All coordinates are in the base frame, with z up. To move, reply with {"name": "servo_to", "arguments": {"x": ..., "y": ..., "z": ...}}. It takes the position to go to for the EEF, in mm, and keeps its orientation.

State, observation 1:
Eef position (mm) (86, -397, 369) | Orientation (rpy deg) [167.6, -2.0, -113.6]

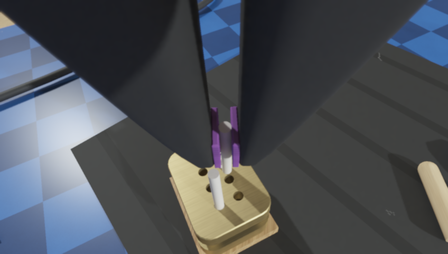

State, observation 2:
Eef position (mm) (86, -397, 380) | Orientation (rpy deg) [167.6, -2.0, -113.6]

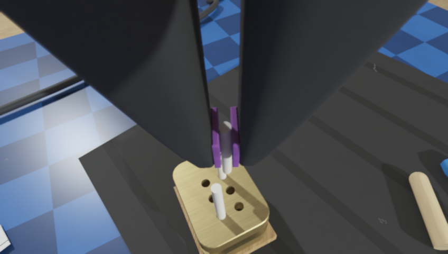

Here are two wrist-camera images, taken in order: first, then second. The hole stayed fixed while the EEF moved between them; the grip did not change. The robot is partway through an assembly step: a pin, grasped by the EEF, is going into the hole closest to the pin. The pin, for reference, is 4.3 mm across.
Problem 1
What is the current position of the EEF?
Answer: (86, -397, 380)
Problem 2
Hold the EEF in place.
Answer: {"name": "servo_to", "arguments": {"x": 86, "y": -397, "z": 380}}
